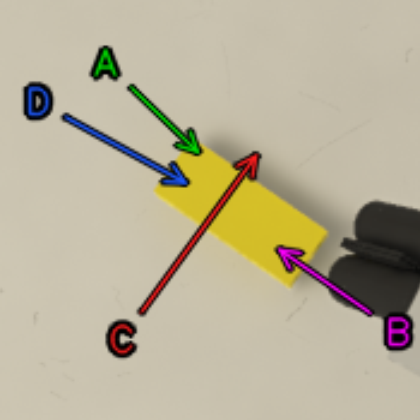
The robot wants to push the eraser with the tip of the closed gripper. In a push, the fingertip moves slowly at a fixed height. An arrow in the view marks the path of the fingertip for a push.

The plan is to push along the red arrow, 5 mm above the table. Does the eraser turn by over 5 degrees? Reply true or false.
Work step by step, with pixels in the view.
The push goes from (141, 312) to (255, 156).
In the view, it goes mostly up.
The center of mass is at (241, 213).
The push's line passes left of the center of mass.
Pushing up, left of the center of mass, turns it clockwise.
Answer: true
